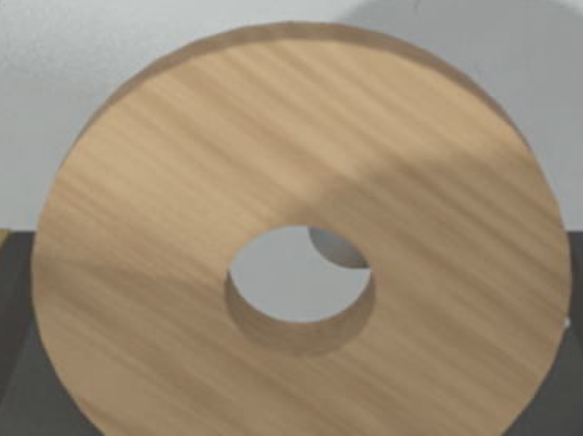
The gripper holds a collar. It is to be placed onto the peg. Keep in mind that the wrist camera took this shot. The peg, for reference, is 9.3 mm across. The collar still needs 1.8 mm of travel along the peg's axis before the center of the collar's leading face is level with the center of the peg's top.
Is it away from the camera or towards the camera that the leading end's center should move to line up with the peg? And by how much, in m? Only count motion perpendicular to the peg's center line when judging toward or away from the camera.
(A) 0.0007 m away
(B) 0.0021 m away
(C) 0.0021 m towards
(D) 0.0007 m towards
C
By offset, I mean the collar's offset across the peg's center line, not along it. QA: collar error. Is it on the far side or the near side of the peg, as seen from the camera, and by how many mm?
Far side, 2.1 mm
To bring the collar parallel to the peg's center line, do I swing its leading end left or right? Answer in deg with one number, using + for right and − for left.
-0.6
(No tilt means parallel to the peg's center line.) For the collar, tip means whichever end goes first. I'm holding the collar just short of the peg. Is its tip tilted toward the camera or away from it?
Away from the camera.
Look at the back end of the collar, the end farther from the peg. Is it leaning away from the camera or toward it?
Toward it
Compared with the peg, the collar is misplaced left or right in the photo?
Left
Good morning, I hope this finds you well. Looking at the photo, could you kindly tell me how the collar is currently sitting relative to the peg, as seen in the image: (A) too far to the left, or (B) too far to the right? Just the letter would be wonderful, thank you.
A
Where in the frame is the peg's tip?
(359, 225)
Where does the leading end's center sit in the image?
(300, 260)
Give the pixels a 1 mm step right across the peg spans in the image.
11.0
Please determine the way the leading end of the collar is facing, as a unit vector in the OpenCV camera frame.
[0.01, -0.28, 0.96]
